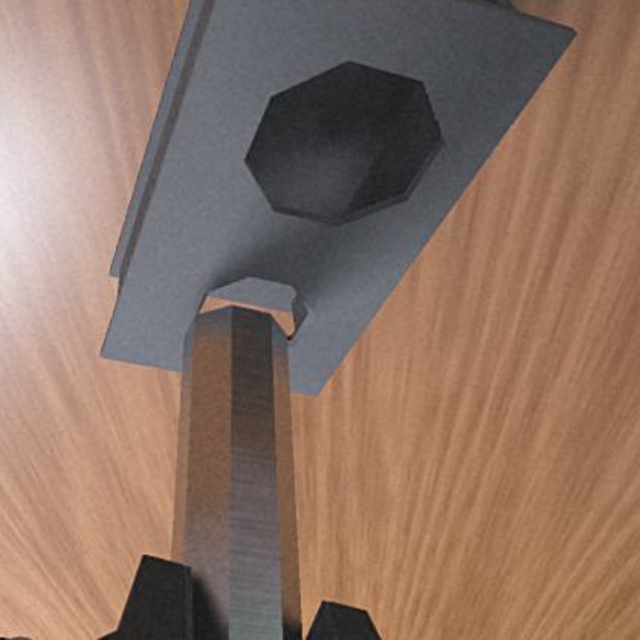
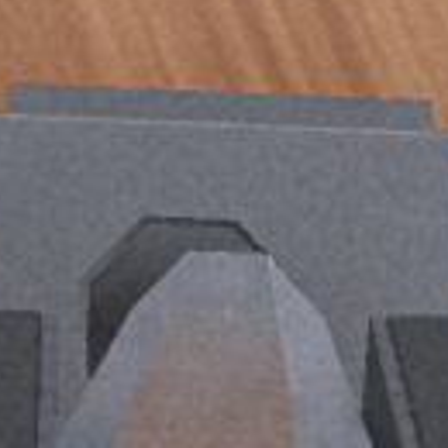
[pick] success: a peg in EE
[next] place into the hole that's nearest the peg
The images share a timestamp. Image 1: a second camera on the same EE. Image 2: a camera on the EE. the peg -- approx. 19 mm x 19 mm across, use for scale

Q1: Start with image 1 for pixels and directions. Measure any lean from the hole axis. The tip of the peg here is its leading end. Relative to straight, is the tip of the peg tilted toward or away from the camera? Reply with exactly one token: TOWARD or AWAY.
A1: TOWARD
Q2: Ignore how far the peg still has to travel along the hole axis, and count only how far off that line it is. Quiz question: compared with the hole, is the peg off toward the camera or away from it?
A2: Toward it
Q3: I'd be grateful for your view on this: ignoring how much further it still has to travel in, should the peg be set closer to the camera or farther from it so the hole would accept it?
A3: farther
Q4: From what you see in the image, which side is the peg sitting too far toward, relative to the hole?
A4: The left
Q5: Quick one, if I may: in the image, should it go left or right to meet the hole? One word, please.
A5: right
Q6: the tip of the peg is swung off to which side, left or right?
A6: right
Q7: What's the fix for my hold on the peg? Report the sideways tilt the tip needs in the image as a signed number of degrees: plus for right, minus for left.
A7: -3.3°
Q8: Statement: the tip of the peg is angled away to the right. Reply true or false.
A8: true
